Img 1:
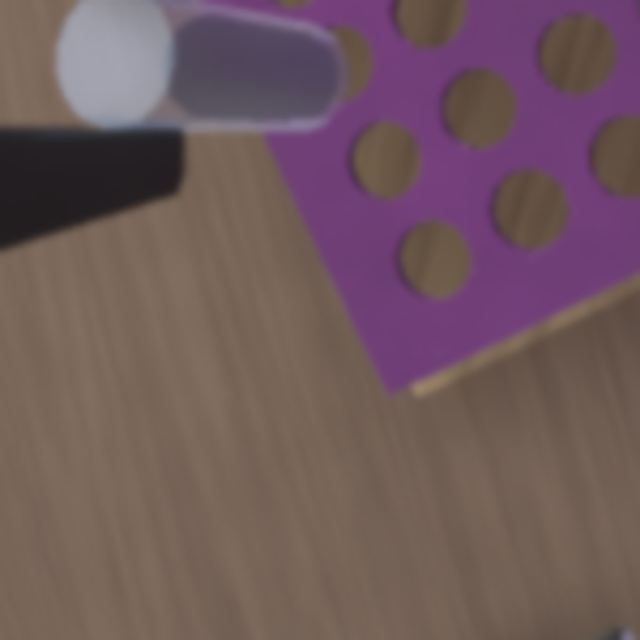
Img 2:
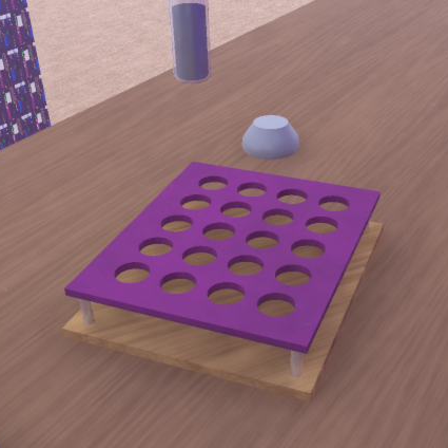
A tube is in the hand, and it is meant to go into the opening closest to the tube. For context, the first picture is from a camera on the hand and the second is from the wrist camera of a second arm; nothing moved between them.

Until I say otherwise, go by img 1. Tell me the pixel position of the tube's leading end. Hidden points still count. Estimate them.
(302, 77)
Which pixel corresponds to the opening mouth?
(477, 108)
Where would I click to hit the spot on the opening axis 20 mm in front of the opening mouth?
(445, 105)
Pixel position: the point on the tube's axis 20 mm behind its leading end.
(233, 69)
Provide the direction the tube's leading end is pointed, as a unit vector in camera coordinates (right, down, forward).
[0.27, -0.02, 0.96]
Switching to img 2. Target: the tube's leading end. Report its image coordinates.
(192, 77)
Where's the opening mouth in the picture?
(199, 255)
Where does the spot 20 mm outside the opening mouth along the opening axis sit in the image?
(197, 217)
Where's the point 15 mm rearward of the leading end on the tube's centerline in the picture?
(190, 38)
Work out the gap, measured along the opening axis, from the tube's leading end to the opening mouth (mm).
82.5
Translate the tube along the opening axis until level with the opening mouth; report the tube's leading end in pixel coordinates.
(203, 254)
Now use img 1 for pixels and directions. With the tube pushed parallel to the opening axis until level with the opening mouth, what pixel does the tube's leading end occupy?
(480, 98)
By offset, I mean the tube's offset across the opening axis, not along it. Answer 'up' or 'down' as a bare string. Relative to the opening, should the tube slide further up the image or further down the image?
down
